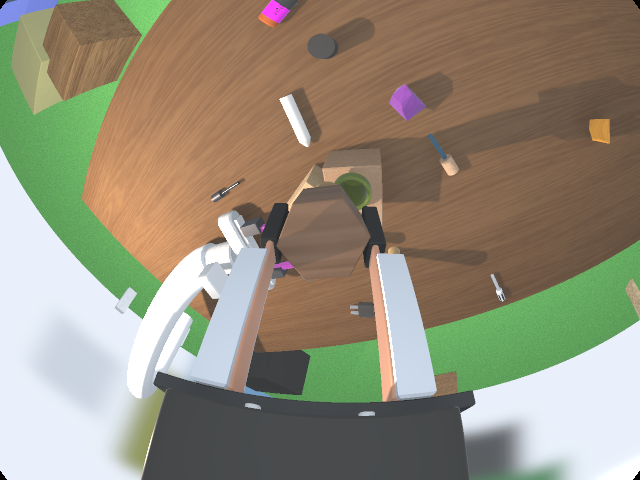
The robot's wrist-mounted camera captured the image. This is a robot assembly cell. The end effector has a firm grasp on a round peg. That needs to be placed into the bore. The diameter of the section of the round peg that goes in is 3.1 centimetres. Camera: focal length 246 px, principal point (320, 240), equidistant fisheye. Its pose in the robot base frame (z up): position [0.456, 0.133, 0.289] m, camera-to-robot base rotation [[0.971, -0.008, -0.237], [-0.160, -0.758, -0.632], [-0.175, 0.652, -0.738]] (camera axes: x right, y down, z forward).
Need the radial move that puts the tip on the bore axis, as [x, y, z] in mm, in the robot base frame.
[23.1, -6.8, 0.0]

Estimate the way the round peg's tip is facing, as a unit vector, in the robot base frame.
[-0.17, -0.33, -0.93]

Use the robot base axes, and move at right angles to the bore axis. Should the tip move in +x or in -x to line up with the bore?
+x

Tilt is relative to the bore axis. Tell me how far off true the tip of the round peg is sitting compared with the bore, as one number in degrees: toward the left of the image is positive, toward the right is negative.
4°

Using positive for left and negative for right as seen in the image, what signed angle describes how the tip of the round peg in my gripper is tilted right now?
4°

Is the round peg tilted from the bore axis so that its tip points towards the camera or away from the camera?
away

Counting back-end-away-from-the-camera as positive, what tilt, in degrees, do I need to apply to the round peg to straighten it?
22 degrees

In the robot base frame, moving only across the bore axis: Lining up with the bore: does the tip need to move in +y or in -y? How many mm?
6.8 mm -y

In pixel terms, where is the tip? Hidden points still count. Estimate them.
(327, 196)

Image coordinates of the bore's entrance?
(351, 194)

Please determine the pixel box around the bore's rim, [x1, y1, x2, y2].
[336, 180, 367, 207]

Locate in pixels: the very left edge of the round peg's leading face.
(314, 193)

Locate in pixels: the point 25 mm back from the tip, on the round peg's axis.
(326, 201)

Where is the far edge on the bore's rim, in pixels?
(348, 207)

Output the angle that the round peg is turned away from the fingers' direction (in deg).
17

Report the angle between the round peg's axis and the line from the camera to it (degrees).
10

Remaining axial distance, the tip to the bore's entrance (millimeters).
12.6 mm

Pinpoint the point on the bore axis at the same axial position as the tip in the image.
(350, 201)

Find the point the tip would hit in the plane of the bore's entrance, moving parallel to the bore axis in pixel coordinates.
(329, 190)
